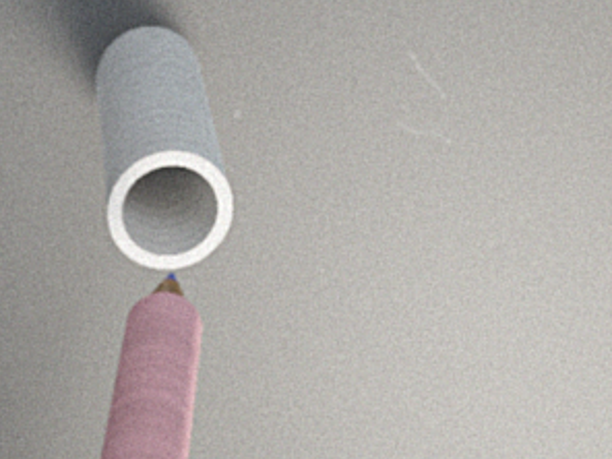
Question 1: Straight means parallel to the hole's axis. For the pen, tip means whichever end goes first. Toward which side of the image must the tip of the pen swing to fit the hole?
Left

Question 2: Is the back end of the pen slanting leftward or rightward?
It slants leftward.

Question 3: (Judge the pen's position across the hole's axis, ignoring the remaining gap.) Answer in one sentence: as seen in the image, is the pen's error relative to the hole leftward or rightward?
Its error is leftward.

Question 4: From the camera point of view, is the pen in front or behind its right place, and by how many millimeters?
Behind, 7.5 mm
